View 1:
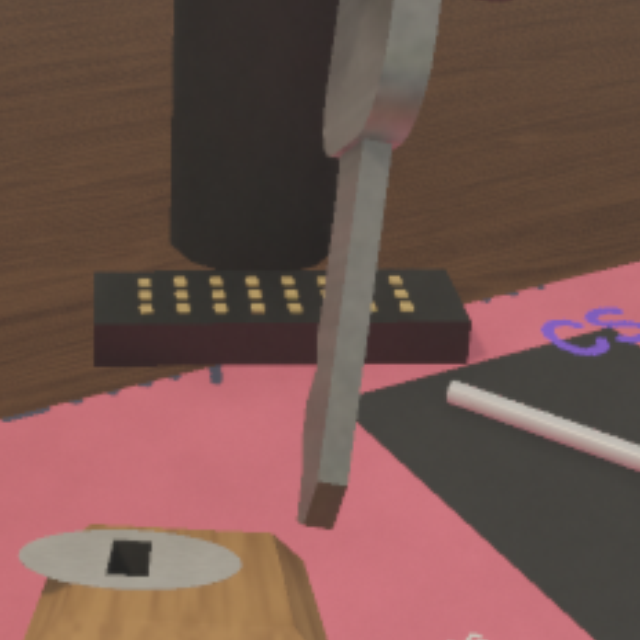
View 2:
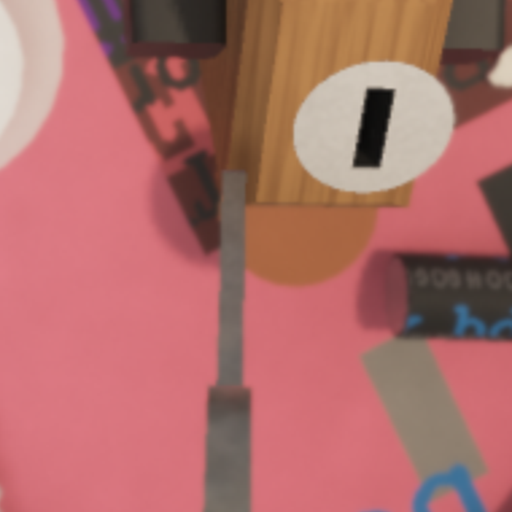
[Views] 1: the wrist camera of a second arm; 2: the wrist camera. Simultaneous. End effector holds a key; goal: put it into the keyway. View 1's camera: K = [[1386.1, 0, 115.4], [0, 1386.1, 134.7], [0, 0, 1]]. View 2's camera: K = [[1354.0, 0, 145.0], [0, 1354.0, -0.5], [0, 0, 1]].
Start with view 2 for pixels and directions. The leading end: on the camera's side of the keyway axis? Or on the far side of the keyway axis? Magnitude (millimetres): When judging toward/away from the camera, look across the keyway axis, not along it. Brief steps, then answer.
View 2: leading end at (234, 179), keyway at (373, 128)
View 1: leading end at (314, 526), keyway at (129, 558)
Let g be the gap along the axis, d the offset away from view 2's camera, and s the offset to the right in view 2
s ≈ -12.5 mm
In view 2 it looks 0.5 mm out along the axis: 0.62 g + 0.78 d + 0.07 s = 0.5
In view 1 it looks 2.5 mm out along the axis: 0.97 g + 0.24 d - 0.07 s = 2.5
Solving: g = 1.5 mm, d = 0.5 mm
Answer: 0.5 mm to the far side
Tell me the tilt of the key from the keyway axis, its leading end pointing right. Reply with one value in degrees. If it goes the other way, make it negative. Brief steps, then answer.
Leading end at (234, 179)
20 mm back along its center line: (229, 377)
If it were straight, that would be at (266, 352)
The difference has a component of 43.1 px left
At about 13.67 px/mm, that's 43.1 / 13.67 = 3.2 mm
Its rear end leans asin(3.2 / 20) = 9° that way, so its leading end points right
Answer: 9
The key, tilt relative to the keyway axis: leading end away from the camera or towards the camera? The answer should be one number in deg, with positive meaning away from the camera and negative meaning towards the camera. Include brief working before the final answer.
Leading end at (234, 179)
20 mm back along its center line: (229, 377)
If it were straight, that would be at (266, 352)
The difference has a component of 18.8 px away from the camera
At about 9.83 px/mm, that's 18.8 / 9.83 = 1.9 mm
Its rear end leans asin(1.9 / 20) = 5° that way, so its leading end points towards the camera
Answer: -5
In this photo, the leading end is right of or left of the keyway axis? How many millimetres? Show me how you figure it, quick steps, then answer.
Leading end at (234, 179), keyway at (373, 128)
Gap along the axis ≈ 1.5 mm
Pushed straight in, it lands at (232, 168)
Its miss has a component of 146.9 px left
Scale that way ≈ 11.74 px/mm
Offset = 146.9 / 11.74 = 12.5 mm
Answer: 12.5 mm left
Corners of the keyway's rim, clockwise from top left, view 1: (113, 540), (152, 542), (148, 577), (105, 575)
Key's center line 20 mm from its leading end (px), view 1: (355, 221)
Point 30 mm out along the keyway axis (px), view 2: (466, 398)
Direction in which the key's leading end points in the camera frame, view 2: [0.07, -0.62, 0.78]
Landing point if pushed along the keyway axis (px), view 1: (313, 548)
